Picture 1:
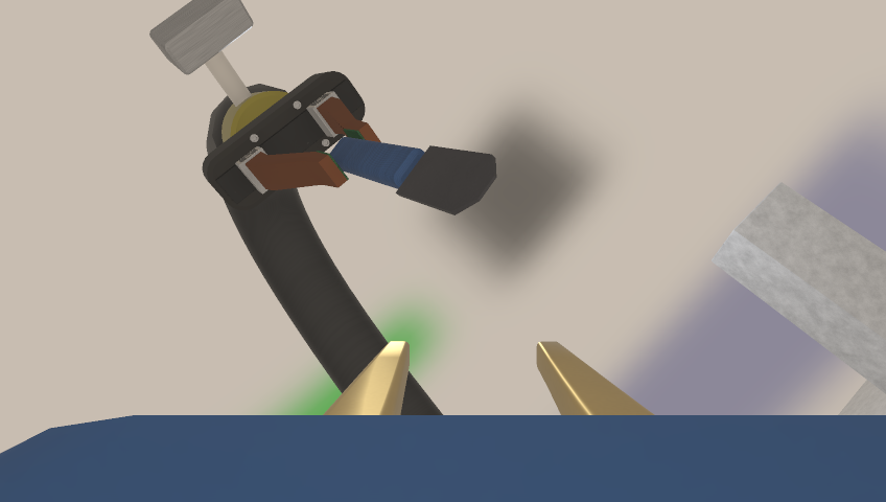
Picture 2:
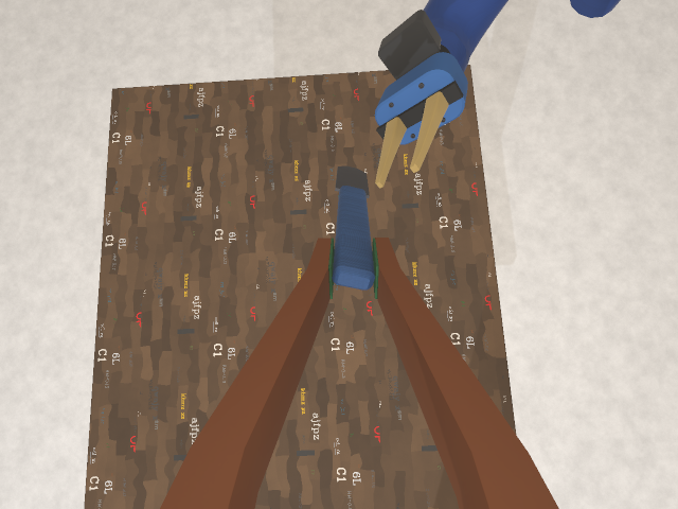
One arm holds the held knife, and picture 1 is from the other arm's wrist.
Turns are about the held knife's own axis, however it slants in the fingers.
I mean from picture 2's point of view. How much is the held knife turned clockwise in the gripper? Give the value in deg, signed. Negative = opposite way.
14

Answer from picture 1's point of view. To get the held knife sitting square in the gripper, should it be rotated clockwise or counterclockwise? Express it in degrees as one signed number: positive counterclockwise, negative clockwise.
-14

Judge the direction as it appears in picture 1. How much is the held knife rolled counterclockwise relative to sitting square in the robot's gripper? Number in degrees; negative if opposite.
14
